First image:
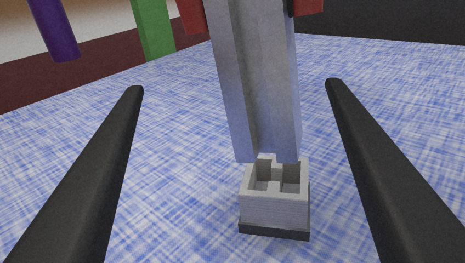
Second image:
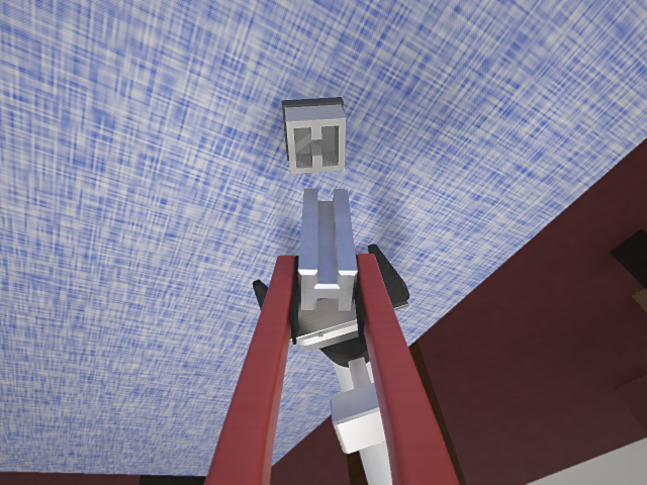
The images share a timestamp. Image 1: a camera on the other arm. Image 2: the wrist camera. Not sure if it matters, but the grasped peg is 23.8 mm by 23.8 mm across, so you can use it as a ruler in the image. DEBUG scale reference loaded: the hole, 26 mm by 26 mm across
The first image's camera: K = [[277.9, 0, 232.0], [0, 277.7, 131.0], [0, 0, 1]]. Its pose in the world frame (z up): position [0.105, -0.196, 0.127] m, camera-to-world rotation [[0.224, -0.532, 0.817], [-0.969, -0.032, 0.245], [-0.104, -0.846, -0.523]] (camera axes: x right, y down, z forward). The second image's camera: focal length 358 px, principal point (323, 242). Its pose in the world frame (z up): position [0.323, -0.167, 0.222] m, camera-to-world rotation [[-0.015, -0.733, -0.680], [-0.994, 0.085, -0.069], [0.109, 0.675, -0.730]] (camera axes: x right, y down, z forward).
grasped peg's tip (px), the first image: (271, 149)
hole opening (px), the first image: (275, 174)
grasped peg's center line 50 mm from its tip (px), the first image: (253, 22)
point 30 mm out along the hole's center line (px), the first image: (273, 126)
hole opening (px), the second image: (316, 147)
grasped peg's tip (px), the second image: (325, 206)
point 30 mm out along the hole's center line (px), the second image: (322, 175)
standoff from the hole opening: 31.1 mm
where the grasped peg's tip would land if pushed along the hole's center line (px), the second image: (319, 176)
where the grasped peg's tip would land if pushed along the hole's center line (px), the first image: (273, 202)

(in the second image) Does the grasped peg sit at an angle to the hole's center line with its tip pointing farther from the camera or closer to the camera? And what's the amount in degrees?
farther, 5.8 deg

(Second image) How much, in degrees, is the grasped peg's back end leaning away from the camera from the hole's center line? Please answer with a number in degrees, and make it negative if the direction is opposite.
-5.8

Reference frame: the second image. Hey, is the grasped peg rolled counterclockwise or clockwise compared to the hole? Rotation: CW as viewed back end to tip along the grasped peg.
clockwise

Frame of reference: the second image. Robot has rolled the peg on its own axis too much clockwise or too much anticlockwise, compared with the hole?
clockwise

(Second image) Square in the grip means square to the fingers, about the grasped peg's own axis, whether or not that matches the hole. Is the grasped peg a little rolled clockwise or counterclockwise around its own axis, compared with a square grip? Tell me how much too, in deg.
clockwise, 3.0 deg

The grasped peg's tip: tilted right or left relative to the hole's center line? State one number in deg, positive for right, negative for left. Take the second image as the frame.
4.9

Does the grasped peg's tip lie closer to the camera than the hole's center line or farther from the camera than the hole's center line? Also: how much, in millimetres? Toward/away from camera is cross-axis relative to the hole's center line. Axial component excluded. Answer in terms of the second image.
farther, 19.9 mm

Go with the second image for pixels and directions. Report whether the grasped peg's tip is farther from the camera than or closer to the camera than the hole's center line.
farther

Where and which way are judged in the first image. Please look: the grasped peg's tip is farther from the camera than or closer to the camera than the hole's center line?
closer

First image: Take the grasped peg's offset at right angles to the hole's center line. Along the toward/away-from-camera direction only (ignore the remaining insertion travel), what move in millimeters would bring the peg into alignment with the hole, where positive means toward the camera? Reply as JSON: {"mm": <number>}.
{"mm": -20.0}
